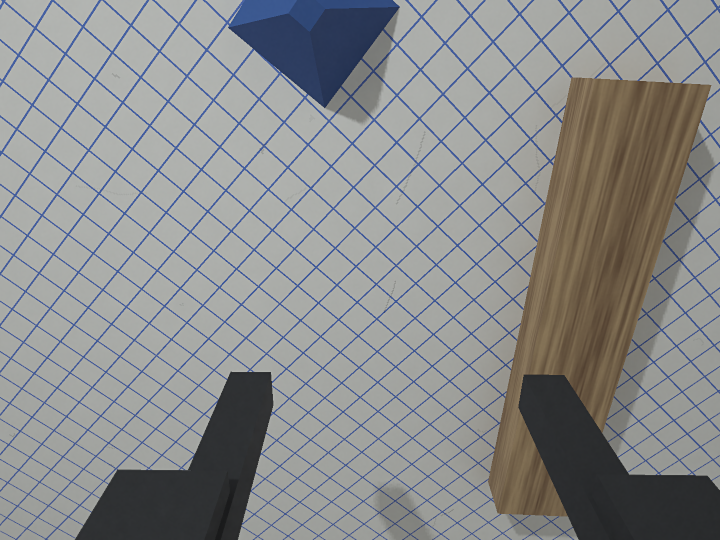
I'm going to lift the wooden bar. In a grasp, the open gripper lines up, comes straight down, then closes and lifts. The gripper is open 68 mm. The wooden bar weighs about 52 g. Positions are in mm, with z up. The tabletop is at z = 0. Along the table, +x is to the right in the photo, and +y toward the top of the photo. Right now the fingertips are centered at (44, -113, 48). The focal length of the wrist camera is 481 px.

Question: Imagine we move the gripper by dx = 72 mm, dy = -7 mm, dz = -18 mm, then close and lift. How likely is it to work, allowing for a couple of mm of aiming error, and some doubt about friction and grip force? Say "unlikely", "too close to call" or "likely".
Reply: unlikely
